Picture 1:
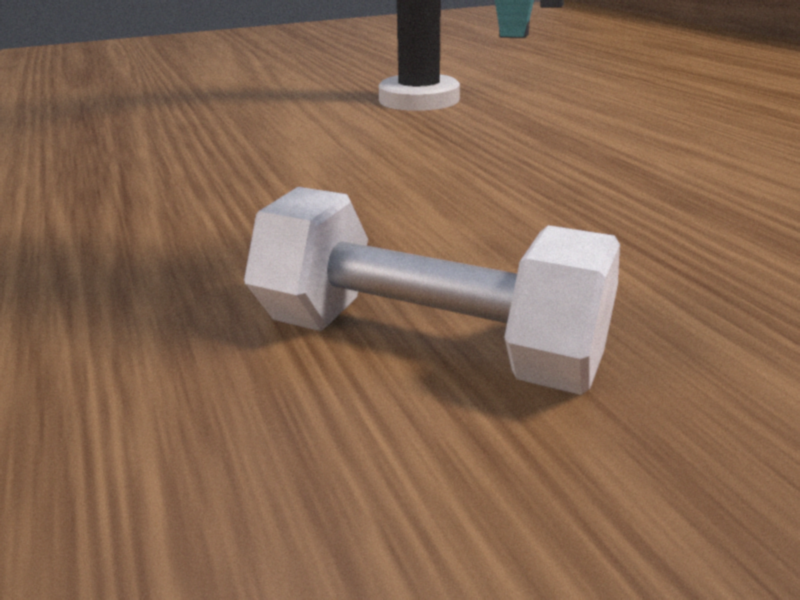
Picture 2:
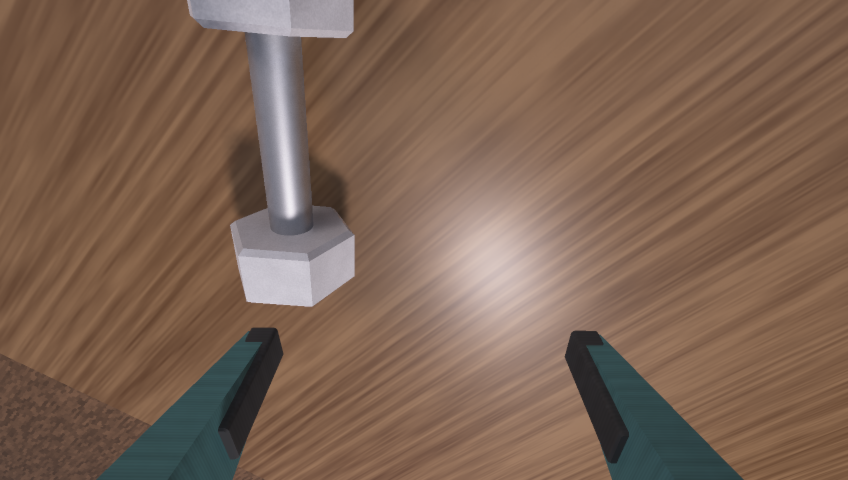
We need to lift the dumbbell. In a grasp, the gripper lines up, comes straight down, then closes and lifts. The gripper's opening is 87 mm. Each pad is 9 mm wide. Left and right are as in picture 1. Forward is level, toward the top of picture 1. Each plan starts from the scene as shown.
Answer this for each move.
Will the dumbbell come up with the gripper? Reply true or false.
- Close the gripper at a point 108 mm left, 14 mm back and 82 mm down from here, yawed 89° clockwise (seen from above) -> false
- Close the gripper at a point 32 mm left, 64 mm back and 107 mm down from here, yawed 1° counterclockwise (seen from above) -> false
